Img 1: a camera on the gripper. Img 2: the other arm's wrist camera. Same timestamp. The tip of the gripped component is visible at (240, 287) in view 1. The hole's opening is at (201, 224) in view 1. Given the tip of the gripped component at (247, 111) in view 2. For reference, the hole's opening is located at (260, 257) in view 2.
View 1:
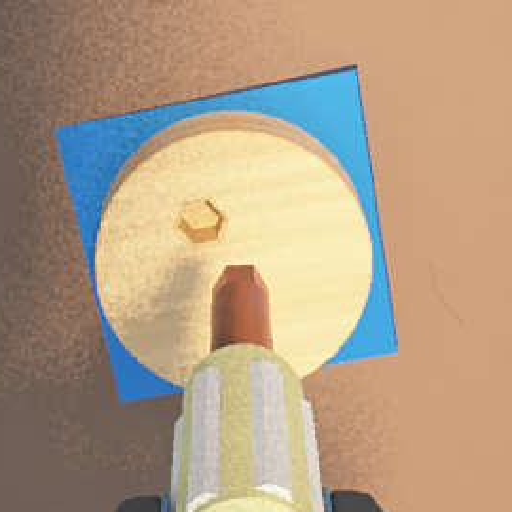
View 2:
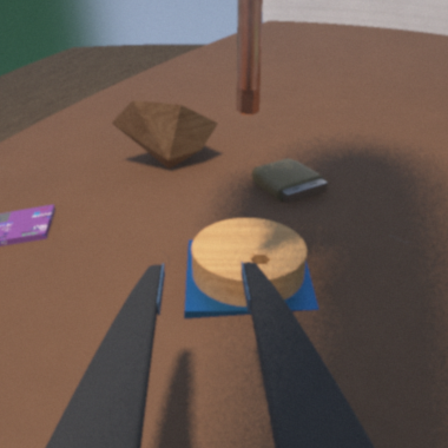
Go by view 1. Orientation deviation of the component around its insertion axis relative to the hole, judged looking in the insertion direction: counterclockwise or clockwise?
clockwise
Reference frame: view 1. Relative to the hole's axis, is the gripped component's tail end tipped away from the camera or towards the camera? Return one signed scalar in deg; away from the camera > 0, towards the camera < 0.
-3
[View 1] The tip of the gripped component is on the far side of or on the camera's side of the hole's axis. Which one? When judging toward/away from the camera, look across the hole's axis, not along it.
camera's side
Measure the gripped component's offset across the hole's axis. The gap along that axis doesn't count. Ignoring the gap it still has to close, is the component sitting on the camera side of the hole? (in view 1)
Yes
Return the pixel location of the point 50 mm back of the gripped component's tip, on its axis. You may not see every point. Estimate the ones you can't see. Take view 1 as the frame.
(243, 406)
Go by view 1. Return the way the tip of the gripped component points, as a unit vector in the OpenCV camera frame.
[-0.01, -0.45, 0.89]
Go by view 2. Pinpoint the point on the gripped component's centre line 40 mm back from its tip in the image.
(249, 6)
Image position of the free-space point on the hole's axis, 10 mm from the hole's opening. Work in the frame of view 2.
(261, 239)
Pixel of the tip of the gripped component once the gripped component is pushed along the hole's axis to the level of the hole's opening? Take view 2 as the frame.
(244, 274)
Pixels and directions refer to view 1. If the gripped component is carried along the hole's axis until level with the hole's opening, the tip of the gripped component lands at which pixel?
(230, 151)
